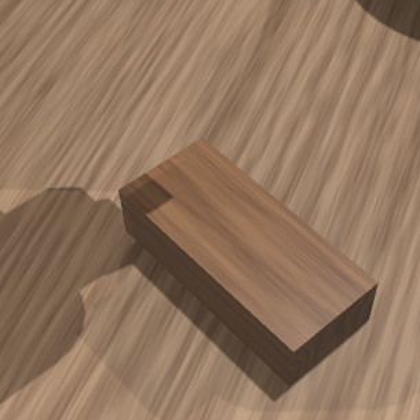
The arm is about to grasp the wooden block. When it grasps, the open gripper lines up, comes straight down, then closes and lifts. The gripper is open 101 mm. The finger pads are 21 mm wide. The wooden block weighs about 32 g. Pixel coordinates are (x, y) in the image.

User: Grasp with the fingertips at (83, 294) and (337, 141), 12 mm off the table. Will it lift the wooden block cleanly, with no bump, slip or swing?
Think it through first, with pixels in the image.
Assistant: Way in: clear.
The fingers overlap it by 8 mm from their tips.
Width at the pads: 33 mm
Once gripped, the pads press on it head-on.
Weight: about 32 g
Center of mass: (243, 254), 17 mm horizontally from the middle of where it's gripped
The pads can hold that.
Answer: Yes.
